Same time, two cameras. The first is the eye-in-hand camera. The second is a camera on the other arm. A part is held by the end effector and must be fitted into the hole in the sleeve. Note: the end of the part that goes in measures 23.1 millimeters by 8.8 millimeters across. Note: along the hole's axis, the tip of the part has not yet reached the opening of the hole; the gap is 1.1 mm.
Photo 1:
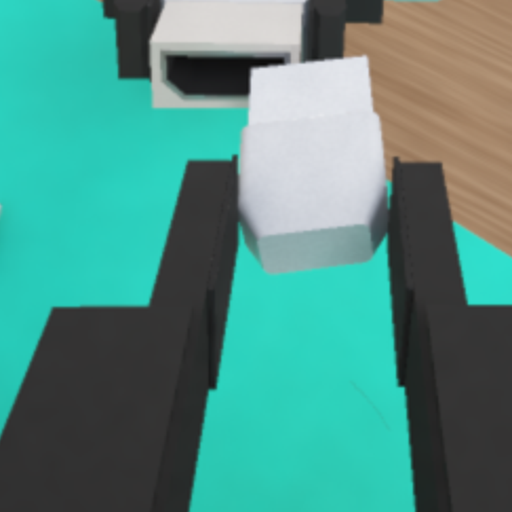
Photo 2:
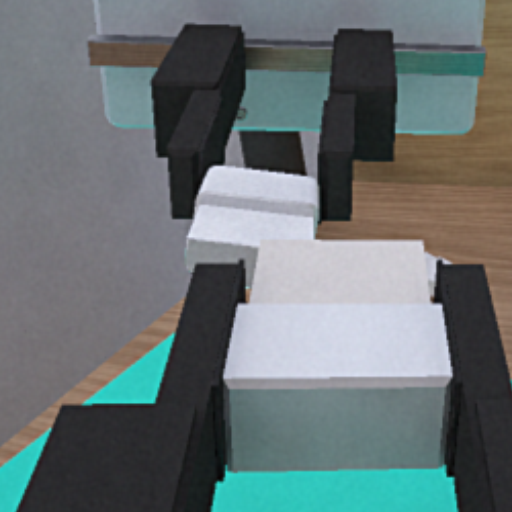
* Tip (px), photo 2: (247, 267)
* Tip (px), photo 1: (312, 77)
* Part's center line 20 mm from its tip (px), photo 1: (313, 155)
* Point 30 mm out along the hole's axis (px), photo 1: (205, 171)
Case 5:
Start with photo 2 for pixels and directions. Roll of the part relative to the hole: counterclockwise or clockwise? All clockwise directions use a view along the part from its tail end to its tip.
Counterclockwise
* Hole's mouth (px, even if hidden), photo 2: (341, 274)
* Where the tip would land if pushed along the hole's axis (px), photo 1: (312, 74)
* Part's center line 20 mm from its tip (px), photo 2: (255, 224)
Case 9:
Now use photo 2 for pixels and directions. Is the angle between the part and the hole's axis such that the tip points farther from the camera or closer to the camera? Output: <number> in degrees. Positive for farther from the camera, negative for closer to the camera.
-13
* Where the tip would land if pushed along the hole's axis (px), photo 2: (246, 271)
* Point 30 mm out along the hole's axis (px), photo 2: (343, 186)
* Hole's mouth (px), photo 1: (225, 76)
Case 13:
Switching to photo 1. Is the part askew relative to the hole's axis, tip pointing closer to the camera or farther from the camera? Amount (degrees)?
12° closer
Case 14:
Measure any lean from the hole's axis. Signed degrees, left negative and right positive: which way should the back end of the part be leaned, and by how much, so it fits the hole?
-3°
